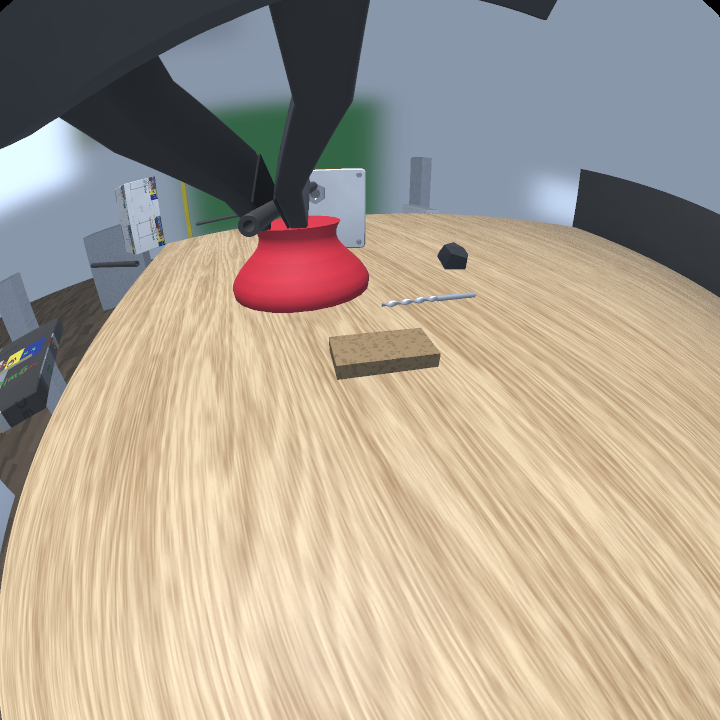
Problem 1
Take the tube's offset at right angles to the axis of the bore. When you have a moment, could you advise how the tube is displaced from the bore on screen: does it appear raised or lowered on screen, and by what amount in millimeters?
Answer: Raised, 7.9 mm

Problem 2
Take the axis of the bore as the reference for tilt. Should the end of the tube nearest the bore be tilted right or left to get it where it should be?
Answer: left

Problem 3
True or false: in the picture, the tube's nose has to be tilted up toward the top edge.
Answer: False

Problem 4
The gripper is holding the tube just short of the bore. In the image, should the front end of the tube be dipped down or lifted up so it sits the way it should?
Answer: down
